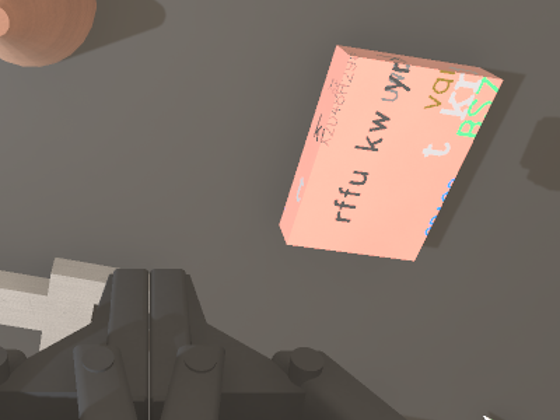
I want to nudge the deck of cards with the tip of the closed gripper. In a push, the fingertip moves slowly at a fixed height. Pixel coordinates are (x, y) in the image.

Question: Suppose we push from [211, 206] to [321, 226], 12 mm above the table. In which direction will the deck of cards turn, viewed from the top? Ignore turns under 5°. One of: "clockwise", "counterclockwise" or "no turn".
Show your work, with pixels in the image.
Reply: In the image, it goes mostly right.
The center of mass is at [378, 160]. Projected to the push's height, it's at [381, 163].
The push's line passes below the center of mass.
Pushing right, below the center of mass, turns it counterclockwise.
Answer: counterclockwise
